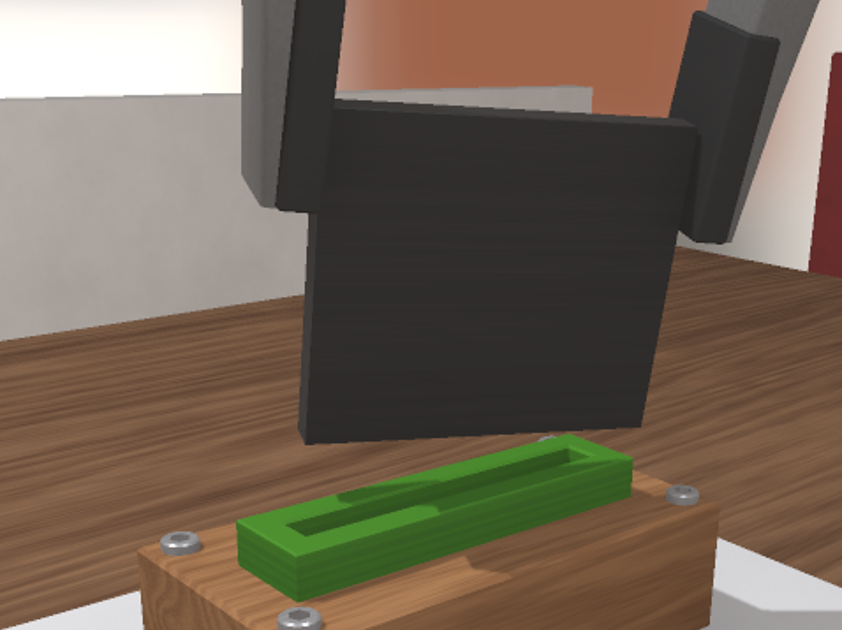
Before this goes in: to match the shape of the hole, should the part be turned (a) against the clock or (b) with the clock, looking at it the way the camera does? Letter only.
a

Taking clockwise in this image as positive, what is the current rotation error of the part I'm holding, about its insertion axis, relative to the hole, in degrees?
+20°

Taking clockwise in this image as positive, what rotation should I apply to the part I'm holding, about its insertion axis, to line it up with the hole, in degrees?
-20°

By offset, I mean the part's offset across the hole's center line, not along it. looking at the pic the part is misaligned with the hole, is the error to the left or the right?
to the right

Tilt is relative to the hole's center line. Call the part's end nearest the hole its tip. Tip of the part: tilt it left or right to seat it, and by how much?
Right by 5°

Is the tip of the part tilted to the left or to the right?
The tip is tilted to the left.

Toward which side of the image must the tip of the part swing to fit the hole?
Right

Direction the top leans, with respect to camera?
Toward the camera.

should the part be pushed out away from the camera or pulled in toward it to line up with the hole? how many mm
pulled in toward the camera, 3.5 mm

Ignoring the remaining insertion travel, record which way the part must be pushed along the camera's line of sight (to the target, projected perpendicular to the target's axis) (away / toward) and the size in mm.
Toward, 3.5 mm

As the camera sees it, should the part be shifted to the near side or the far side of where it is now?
the near side
